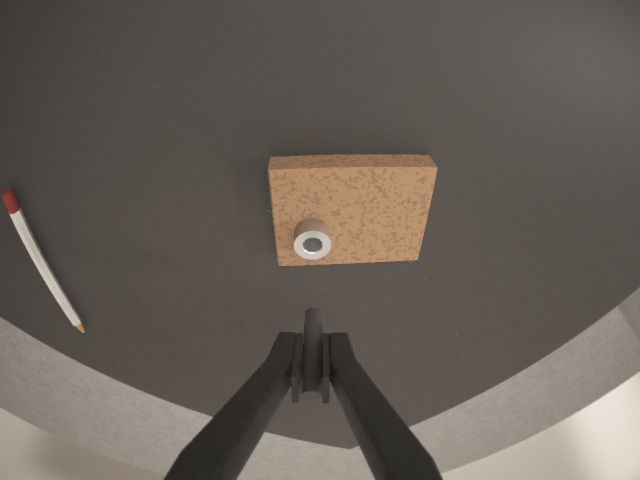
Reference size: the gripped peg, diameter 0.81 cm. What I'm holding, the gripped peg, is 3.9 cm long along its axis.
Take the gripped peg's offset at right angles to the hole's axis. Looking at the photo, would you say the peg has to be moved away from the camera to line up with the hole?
No
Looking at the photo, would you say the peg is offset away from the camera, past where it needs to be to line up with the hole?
Yes
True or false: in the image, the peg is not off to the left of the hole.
False
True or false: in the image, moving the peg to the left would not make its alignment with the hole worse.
False
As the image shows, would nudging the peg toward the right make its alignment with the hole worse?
No
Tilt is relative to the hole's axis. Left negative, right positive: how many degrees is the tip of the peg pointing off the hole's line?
4°
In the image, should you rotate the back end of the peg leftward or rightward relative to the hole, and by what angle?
Rightward, 4°
